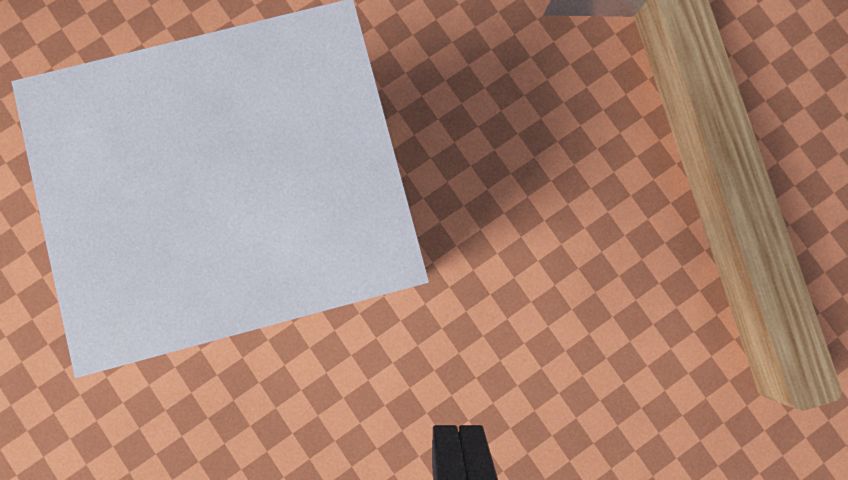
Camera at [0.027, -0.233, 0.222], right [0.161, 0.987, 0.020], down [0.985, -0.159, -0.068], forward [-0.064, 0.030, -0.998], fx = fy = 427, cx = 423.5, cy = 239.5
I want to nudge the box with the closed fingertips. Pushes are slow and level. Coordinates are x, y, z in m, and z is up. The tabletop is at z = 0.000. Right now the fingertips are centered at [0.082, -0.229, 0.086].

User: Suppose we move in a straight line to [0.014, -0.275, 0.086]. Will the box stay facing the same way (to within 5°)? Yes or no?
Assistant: Yes

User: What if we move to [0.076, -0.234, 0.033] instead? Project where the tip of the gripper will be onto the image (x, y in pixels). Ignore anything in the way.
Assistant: [432, 380]
